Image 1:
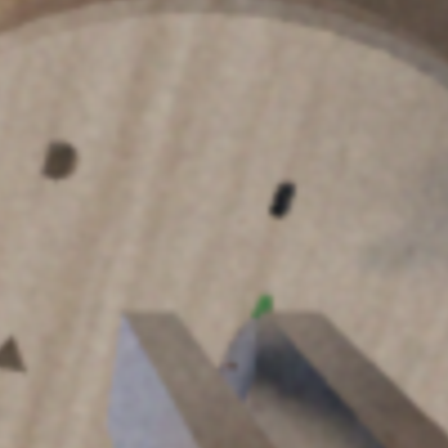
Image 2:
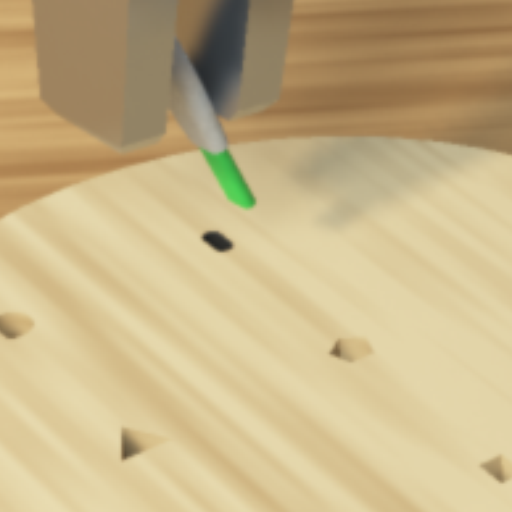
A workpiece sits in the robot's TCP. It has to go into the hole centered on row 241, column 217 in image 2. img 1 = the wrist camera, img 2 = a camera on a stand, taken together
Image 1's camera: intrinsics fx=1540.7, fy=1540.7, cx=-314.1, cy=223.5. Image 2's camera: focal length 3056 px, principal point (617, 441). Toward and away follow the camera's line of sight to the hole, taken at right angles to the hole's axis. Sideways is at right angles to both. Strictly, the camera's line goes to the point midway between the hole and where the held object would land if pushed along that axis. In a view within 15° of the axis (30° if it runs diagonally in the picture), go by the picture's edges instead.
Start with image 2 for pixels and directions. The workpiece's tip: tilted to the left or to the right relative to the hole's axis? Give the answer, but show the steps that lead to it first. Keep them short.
Tip at (242, 200)
20 mm back along its center line: (176, 82)
If it were straight, that would be at (225, 54)
The difference has a component of 51.6 px to the left
At about 8.76 px/mm, that's 51.6 / 8.76 = 5.9 mm
Its tail end leans asin(5.9 / 20) = 17° that way, so its tip points to the right
So: Right
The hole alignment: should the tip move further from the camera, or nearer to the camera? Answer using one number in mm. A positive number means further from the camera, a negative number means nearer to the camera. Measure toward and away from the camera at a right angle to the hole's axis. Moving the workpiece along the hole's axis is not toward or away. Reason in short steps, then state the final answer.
Image 2: tip at (242, 200), hole at (217, 241)
Image 1: tip at (264, 308), hole at (282, 200)
Let g be the gap along the axis, d the offset away from image 2's camera, and s the offset to the right in image 2
s ≈ 3.5 mm
In image 2 it looks 4.6 mm out along the axis: 0.84 g + 0.54 d = 4.6
In image 1 it looks -7.6 mm across the axis (right is positive): 0.92 d + 0.39 s = -7.6
Solving: g = 11.7 mm, d = -9.7 mm
So: 9.7
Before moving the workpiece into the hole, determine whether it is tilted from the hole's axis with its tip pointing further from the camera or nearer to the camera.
Further
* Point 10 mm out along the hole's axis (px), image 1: (298, 232)
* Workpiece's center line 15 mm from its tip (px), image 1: (243, 357)
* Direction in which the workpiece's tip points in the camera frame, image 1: [0.47, -0.33, 0.82]
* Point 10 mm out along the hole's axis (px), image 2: (209, 173)
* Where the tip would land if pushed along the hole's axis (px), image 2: (251, 281)
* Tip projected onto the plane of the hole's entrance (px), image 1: (248, 268)
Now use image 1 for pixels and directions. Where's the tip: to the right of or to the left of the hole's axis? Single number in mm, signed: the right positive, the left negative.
-7.3
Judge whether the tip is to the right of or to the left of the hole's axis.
Left
